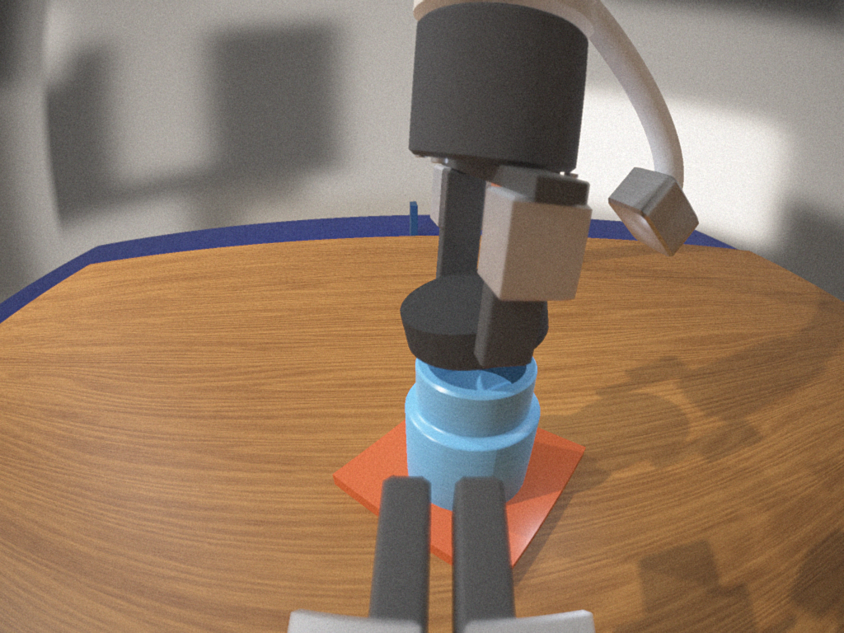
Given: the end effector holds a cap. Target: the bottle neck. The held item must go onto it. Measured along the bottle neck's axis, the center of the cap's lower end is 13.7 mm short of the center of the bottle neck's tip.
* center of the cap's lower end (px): (477,328)
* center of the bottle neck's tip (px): (477,360)
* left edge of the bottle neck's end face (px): (418,355)
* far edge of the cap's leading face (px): (479,298)
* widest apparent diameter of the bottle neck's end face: 117 px
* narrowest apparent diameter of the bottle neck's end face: 63 px
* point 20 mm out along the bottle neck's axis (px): (480,316)
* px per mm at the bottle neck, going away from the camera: 1.3
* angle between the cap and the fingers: 15°
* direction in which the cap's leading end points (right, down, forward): [0.19, 0.87, 0.46]
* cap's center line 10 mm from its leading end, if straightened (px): (479,306)
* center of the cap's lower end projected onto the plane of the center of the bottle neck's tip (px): (475,357)

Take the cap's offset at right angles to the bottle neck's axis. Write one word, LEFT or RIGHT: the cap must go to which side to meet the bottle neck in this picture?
RIGHT

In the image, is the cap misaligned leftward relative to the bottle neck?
Yes

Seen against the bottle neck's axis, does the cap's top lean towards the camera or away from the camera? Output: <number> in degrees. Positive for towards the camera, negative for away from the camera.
3

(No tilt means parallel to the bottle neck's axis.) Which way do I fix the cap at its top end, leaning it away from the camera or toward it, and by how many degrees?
Away from the camera, 3°
